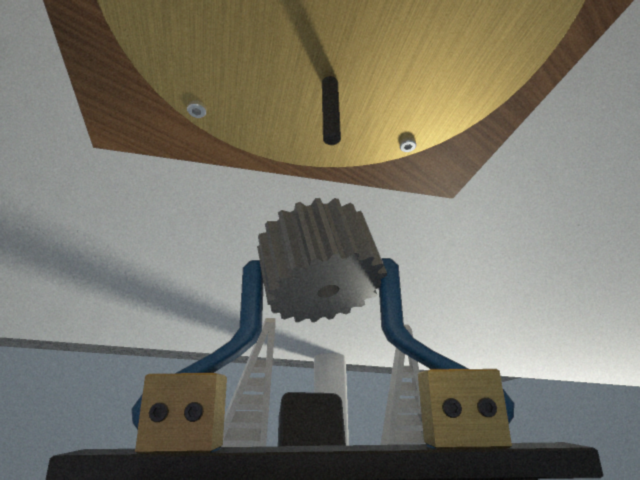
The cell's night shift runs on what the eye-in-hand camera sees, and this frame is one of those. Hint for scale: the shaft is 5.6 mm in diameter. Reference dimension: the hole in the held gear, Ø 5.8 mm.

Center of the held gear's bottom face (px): (312, 237)

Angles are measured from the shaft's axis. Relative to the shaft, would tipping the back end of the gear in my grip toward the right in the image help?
No

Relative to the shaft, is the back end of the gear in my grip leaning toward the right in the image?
Yes
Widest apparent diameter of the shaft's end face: 15 px
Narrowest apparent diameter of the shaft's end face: 10 px
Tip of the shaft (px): (332, 140)
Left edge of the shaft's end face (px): (324, 140)
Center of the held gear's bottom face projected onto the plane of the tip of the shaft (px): (312, 154)

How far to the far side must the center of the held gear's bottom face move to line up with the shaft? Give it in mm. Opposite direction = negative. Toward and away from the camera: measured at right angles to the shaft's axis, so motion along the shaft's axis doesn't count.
-6.0
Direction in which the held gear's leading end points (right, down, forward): [-0.23, -0.76, 0.61]

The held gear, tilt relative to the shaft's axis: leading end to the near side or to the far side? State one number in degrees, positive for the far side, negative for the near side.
9

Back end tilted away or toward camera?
toward

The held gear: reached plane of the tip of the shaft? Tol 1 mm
No
